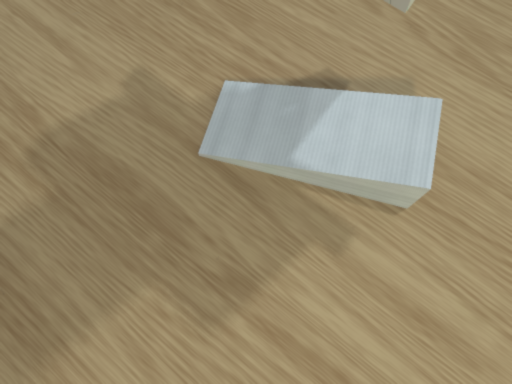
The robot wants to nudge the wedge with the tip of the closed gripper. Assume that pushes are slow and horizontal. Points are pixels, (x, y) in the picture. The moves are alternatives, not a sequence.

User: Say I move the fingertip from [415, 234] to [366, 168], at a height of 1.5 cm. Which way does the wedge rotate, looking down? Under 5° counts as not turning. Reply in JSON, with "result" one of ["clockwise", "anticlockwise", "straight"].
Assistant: {"result": "anticlockwise"}

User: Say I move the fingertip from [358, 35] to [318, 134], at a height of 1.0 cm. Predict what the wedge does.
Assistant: It slides, and turns counterclockwise by about 40° (seen from above).

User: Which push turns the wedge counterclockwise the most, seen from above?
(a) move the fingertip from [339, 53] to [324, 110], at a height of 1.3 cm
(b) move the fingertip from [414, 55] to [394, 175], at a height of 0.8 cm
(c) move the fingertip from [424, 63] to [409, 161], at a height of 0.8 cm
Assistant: (a)

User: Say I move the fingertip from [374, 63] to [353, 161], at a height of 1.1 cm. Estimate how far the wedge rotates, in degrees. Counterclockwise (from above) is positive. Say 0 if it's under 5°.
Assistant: -36

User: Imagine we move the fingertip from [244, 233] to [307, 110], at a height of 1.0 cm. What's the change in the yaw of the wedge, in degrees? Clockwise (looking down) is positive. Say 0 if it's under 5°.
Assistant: 38
